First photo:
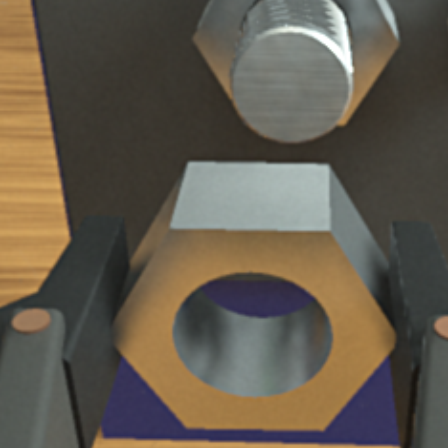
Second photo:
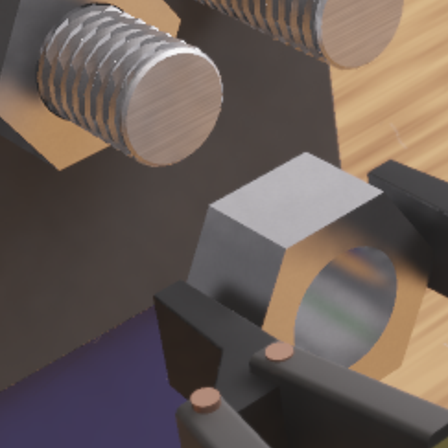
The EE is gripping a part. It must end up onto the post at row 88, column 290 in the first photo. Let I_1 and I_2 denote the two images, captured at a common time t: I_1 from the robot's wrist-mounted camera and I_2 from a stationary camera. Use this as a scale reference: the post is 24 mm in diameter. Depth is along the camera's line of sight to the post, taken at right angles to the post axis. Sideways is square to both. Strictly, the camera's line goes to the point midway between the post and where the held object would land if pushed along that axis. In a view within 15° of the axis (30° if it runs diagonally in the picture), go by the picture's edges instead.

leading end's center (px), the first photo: [260, 262]
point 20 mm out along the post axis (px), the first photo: [286, 133]
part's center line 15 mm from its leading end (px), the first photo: [255, 315]
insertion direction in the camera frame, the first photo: [0.02, -0.54, 0.84]
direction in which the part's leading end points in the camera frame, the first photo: [0.00, -0.54, 0.84]
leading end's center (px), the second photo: [270, 266]
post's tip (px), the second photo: [174, 108]
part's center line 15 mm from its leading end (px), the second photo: [325, 298]
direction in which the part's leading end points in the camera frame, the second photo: [-0.71, -0.37, 0.59]
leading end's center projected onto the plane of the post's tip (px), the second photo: [174, 210]
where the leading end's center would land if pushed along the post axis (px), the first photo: [270, 184]

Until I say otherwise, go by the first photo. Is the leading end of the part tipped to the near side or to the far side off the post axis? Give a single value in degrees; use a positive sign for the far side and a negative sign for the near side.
0

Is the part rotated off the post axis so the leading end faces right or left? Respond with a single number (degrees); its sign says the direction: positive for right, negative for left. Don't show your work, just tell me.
-1

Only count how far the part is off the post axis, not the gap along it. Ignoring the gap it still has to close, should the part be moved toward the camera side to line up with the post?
Yes

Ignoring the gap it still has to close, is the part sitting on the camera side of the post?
No

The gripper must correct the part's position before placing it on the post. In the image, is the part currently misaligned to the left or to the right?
To the left

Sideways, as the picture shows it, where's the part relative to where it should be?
Too far left
